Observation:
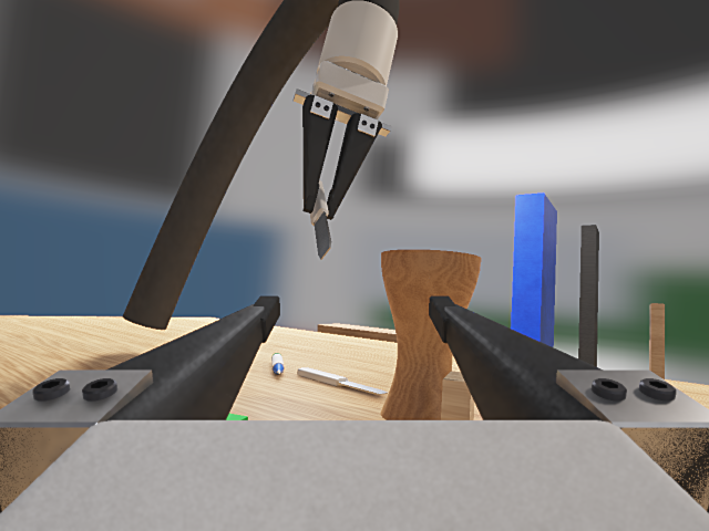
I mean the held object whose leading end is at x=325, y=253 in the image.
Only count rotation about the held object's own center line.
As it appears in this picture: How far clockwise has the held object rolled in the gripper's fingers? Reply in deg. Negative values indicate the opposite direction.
15
